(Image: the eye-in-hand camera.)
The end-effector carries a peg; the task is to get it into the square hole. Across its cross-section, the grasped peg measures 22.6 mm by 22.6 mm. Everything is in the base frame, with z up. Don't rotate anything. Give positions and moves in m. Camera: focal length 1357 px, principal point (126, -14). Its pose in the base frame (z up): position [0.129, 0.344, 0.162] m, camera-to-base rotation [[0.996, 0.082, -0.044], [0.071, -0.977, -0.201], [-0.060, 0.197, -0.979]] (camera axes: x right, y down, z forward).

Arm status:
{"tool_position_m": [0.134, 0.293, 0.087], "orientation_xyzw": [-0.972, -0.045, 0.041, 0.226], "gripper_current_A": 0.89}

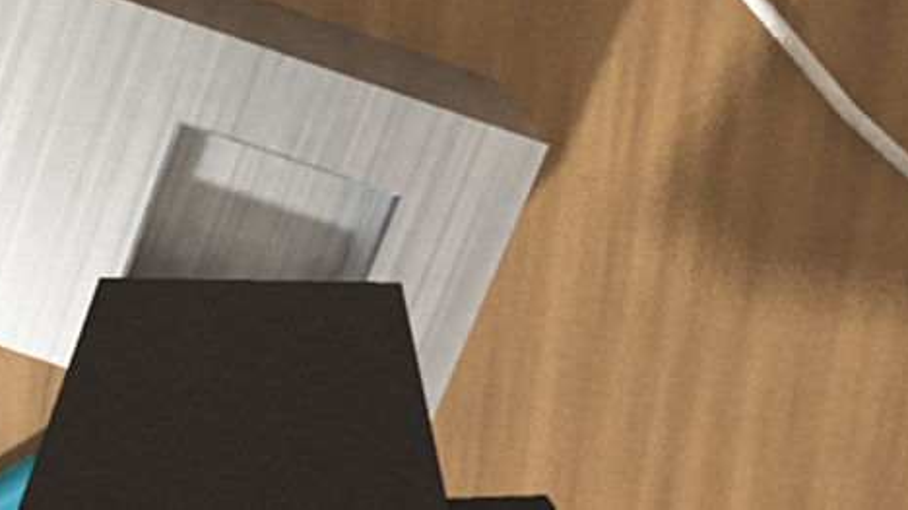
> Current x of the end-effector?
0.134 m
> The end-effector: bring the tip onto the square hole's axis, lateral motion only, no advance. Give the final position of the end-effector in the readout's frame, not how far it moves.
[0.136, 0.289, 0.087]
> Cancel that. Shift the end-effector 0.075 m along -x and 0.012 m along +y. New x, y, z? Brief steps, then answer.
Now at [0.134, 0.293, 0.087]
Move by [-0.075, 0.012, 0.000]
x: 0.134 - 0.075 = 0.059
y: 0.293 + 0.012 = 0.305
z: 0.087 + 0.000 = 0.087
So: [0.059, 0.305, 0.087]
